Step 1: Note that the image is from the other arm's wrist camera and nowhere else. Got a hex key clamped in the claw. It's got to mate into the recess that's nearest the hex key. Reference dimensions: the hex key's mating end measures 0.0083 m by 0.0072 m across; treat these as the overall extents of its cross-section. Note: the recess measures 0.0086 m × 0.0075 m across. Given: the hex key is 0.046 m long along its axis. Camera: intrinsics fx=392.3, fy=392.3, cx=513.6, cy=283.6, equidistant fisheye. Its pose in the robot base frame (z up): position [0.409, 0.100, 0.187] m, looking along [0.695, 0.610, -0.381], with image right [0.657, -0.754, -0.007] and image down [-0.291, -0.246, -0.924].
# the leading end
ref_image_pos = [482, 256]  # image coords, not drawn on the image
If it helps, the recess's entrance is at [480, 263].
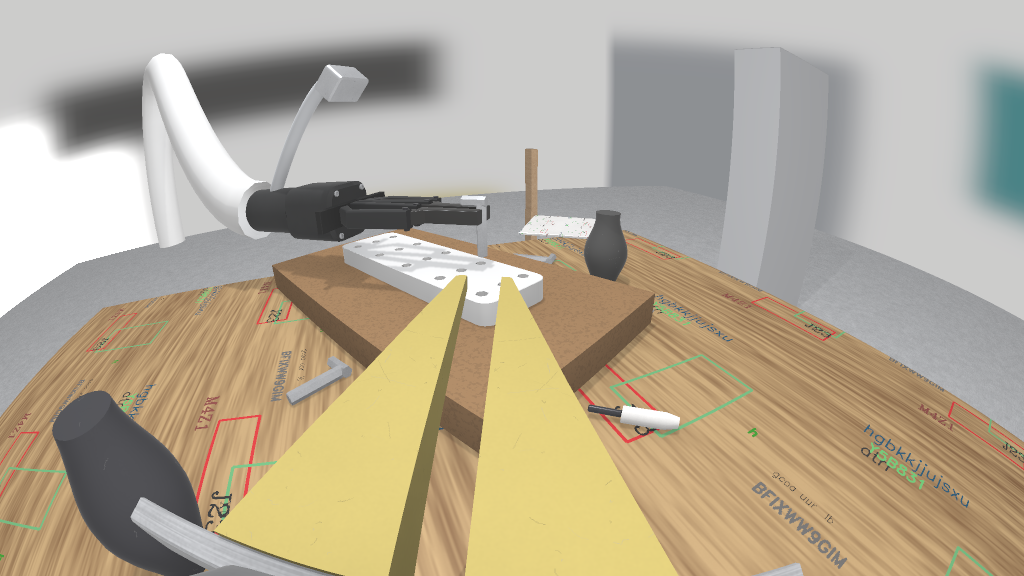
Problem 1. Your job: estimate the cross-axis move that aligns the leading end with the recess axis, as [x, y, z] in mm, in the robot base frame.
[-1.2, 0.8, 0.0]

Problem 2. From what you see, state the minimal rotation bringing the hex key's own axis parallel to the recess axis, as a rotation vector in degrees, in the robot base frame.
[0, 0, 0]

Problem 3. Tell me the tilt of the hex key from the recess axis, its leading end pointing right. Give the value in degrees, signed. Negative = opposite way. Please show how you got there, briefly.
Leading end at [482, 256]
30 mm back along its center line: [481, 217]
If it were straight, that would be at [481, 217]
The difference has a component of 0.0 px right
At about 1.36 px/mm, that's 0.0 / 1.36 = 0.0 mm
Its back end leans asin(0.0 / 30) = 0° that way
=> 0

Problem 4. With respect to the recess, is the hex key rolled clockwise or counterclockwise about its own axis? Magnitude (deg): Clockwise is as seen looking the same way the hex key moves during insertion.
Unclear from this view: probably between 7° counterclockwise and 49° counterclockwise. I'd look again from closer, or from another side.

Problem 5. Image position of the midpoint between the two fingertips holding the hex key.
[483, 215]

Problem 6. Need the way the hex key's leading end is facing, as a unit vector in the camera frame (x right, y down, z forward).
[0.01, 0.92, 0.38]

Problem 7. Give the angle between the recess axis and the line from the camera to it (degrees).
71°

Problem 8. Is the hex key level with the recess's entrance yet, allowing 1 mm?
no

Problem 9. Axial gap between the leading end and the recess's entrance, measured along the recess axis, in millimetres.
5.6 mm

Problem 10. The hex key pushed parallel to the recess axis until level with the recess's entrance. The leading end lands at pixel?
[482, 263]

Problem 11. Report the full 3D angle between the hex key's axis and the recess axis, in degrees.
0°
